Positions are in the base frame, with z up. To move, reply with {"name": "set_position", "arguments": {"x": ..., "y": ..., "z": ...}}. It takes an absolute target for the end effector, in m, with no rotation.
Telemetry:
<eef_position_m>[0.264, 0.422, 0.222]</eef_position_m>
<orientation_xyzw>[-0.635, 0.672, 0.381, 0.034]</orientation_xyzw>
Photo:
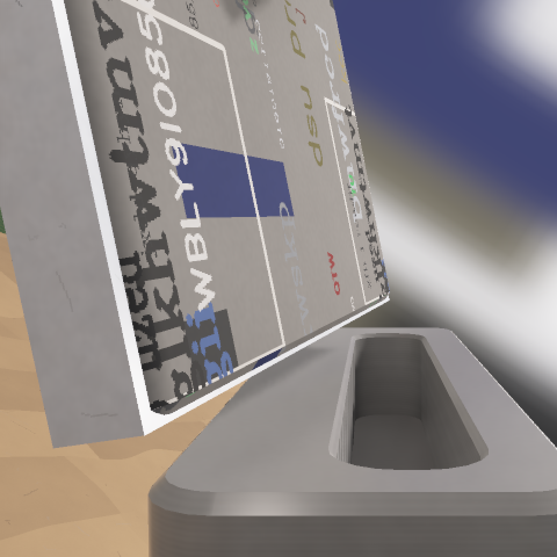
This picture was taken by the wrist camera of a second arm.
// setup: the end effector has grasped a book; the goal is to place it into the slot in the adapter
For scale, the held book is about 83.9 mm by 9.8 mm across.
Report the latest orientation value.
[-0.635, 0.672, 0.381, 0.034]
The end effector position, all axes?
[0.264, 0.422, 0.222]
